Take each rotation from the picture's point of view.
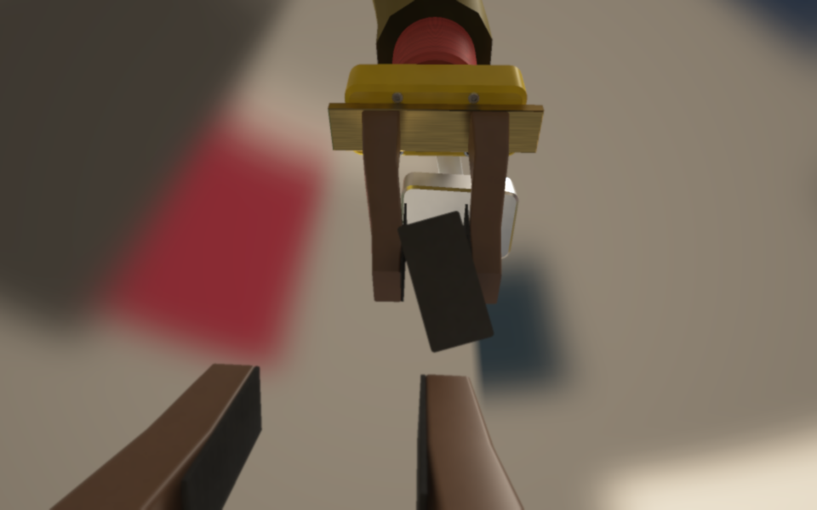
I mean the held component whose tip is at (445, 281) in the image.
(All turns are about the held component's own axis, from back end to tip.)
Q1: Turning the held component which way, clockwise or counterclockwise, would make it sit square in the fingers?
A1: clockwise
